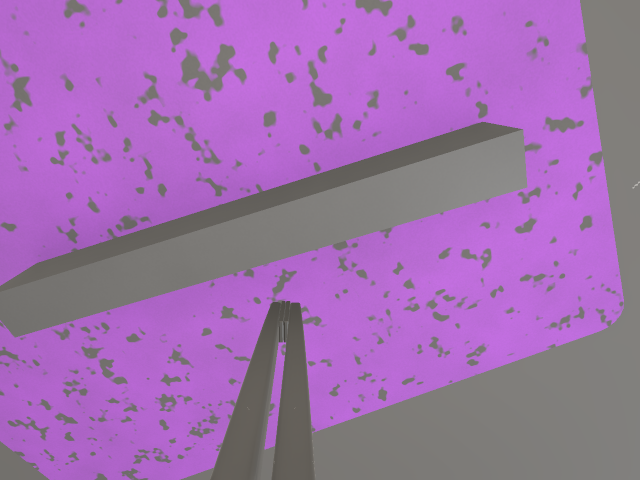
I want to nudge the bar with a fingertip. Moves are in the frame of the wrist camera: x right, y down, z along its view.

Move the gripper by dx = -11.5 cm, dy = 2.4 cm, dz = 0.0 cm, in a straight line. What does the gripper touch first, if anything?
Nothing

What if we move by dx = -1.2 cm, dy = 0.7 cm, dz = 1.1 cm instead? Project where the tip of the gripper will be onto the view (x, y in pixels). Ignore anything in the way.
(263, 320)

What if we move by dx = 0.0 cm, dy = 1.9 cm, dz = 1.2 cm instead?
(288, 347)
